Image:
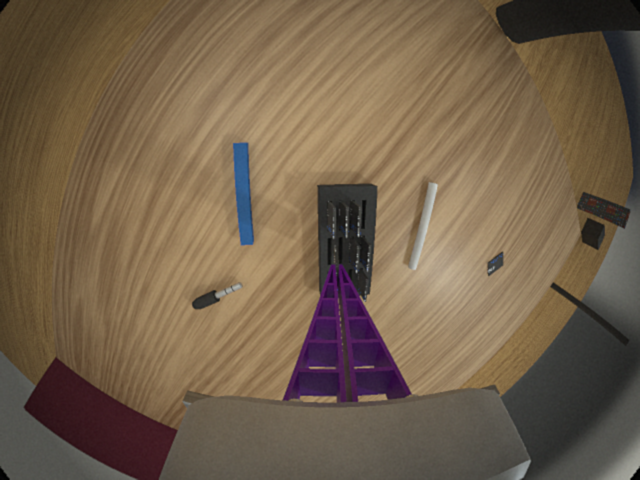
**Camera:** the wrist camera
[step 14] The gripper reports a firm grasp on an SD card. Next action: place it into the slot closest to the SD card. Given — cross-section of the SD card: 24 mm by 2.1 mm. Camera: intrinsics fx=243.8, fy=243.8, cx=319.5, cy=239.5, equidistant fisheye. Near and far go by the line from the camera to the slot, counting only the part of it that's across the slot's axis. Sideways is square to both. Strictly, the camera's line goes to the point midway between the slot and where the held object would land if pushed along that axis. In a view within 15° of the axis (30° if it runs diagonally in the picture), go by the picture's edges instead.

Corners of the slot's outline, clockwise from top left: (327, 238), (331, 238), (331, 264), (327, 265)
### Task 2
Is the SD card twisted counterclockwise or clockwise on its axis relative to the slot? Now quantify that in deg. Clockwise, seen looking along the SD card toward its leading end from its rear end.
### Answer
1° clockwise
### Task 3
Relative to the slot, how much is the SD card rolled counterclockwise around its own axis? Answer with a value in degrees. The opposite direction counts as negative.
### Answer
-1
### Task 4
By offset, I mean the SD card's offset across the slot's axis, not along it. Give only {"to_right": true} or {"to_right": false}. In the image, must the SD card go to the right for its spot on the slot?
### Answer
{"to_right": false}
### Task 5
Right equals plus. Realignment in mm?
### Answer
-2 mm
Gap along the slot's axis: 14 mm
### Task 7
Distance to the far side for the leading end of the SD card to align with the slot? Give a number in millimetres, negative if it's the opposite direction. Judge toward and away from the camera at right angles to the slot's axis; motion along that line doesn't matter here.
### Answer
-1
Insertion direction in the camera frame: [-0.15, -0.36, 0.92]
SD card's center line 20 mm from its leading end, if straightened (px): (340, 270)
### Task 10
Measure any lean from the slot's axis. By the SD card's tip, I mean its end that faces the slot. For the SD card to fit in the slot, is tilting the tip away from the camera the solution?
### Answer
No
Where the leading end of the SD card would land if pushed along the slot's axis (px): (331, 251)
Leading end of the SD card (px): (335, 258)
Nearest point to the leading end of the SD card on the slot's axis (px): (332, 258)
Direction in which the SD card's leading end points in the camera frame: [0.02, -0.36, 0.93]
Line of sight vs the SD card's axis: 26°
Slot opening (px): (329, 251)
